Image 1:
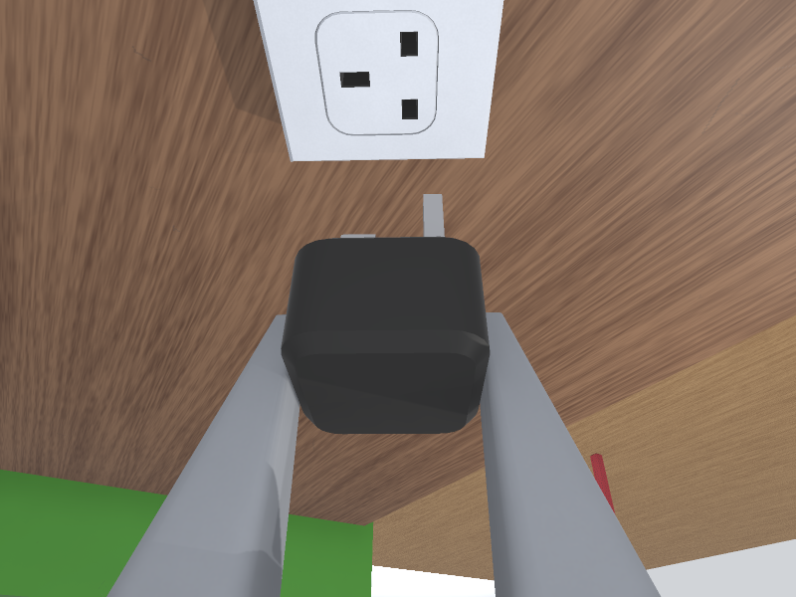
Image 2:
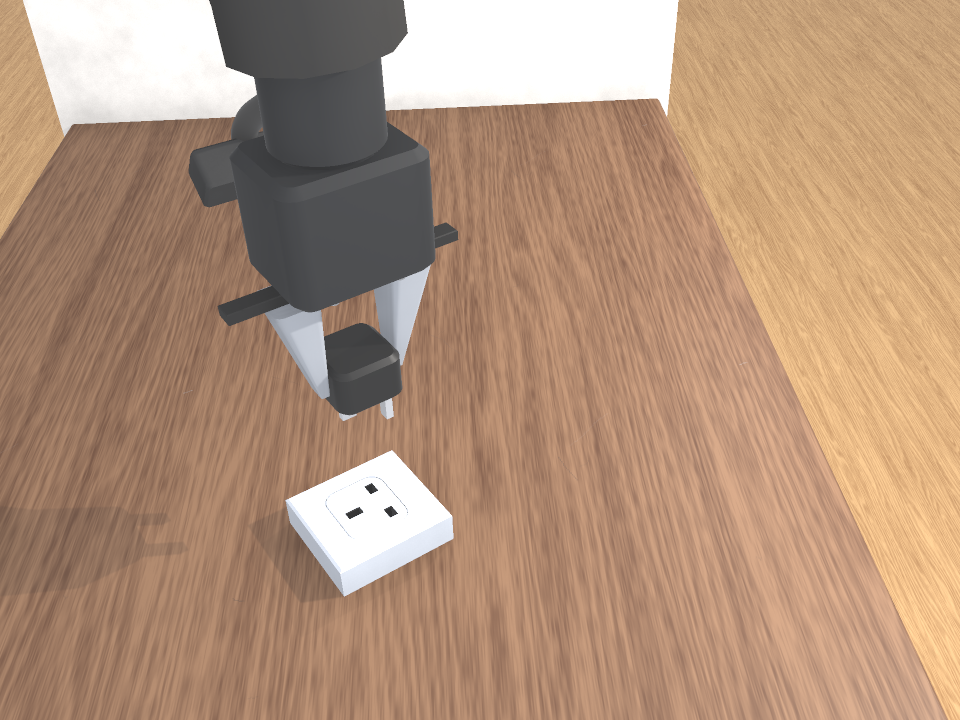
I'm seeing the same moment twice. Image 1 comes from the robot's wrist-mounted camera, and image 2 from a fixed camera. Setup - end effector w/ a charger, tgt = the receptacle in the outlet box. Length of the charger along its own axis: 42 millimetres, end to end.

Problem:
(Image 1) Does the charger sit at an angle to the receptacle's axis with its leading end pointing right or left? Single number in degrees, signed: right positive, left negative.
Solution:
0
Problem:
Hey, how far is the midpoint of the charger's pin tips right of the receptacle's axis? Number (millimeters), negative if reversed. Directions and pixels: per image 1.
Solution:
4.6
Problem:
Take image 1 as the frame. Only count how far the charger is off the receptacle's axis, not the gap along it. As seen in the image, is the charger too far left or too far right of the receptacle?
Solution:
Too far right
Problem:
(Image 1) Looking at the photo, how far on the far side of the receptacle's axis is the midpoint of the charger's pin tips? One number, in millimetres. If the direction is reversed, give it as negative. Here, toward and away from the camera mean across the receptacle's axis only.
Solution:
-0.9
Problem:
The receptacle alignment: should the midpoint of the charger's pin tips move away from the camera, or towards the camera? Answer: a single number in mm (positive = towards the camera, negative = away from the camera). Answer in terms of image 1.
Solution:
-0.9
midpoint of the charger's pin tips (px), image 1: [390, 238]
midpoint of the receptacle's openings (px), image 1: [379, 79]
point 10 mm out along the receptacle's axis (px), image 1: [378, 97]
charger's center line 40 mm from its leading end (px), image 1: [387, 391]
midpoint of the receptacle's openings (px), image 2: [366, 507]
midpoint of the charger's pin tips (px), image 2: [360, 411]
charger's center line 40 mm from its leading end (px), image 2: [353, 350]
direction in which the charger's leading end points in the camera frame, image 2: [0.02, 0.79, 0.62]
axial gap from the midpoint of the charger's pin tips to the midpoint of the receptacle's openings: 68.4 mm
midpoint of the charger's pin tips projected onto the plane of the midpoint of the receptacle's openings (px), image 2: [372, 503]
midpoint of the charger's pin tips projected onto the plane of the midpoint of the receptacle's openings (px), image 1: [393, 77]
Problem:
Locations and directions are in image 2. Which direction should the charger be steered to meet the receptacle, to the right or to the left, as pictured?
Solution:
It should be steered to the left.
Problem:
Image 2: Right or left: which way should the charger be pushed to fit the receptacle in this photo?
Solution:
It should be pushed to the left.
